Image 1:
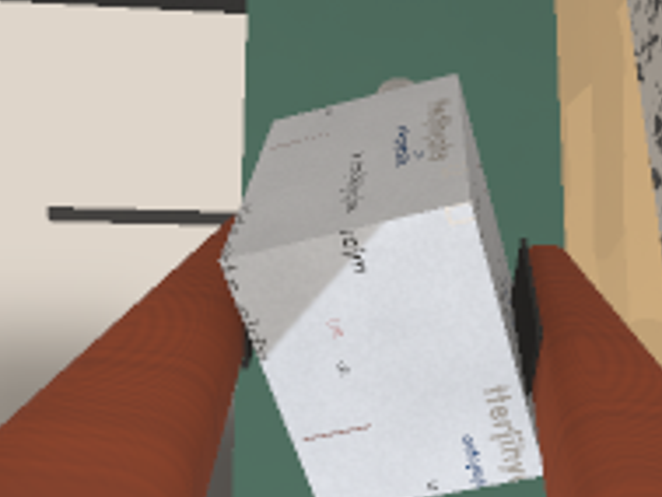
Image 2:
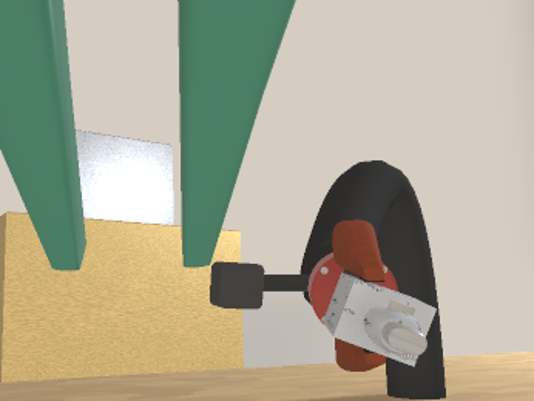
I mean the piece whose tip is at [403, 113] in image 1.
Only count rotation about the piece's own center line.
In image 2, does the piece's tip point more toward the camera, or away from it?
toward

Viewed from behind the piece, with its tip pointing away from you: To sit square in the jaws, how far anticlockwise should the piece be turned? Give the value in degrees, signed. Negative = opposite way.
-21

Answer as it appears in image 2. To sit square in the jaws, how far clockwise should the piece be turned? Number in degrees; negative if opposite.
-21

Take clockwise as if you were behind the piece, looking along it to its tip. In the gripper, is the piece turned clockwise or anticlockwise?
anticlockwise
